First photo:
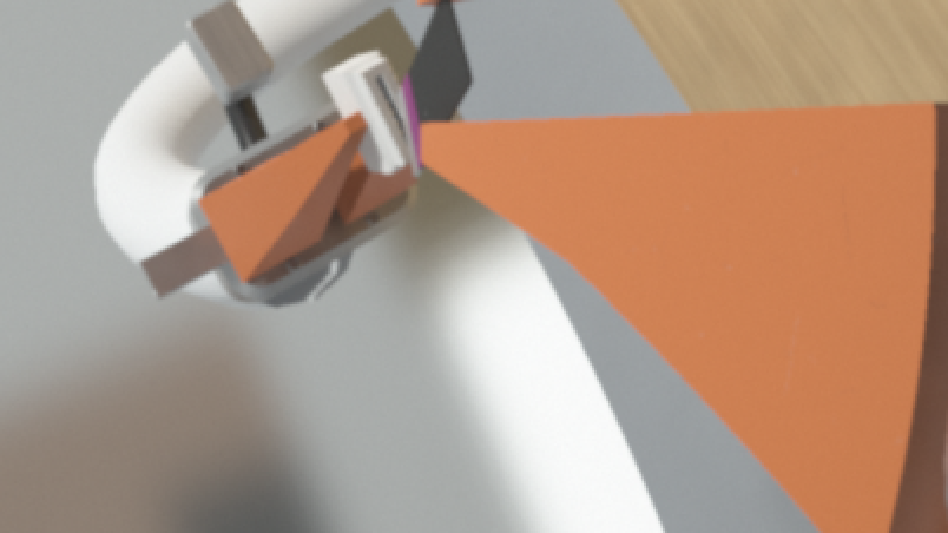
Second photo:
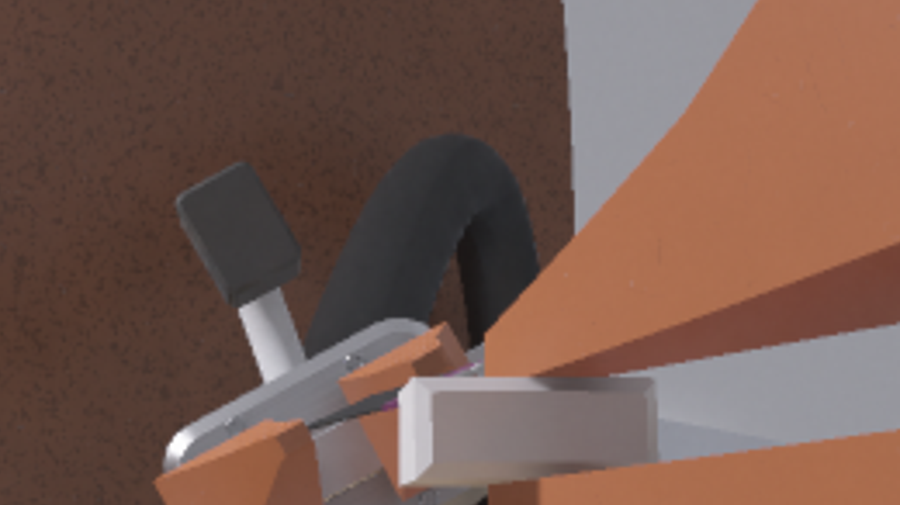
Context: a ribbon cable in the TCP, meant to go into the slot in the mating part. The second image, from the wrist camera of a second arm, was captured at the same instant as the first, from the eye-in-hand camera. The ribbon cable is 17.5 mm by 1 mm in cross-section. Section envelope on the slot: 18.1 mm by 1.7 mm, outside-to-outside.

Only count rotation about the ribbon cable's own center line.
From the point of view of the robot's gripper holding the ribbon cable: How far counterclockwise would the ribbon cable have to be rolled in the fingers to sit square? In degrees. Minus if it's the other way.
-6
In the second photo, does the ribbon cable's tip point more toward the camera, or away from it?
toward
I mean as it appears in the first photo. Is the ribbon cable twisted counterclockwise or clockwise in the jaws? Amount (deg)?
counterclockwise, 6°
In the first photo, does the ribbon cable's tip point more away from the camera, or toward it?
away
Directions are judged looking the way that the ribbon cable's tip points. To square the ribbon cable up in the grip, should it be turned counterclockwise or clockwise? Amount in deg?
clockwise, 6°
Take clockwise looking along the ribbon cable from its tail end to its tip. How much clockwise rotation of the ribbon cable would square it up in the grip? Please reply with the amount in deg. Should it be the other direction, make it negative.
6
